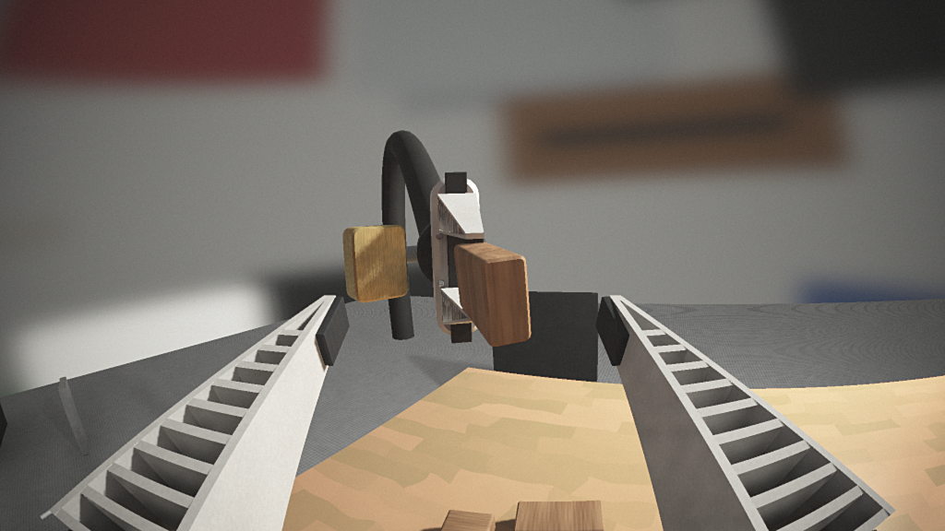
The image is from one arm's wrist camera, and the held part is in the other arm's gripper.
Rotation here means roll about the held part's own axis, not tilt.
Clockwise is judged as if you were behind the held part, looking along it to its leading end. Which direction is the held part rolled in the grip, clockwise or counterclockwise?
Clockwise

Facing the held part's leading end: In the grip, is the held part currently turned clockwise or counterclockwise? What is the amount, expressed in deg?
4 deg counterclockwise
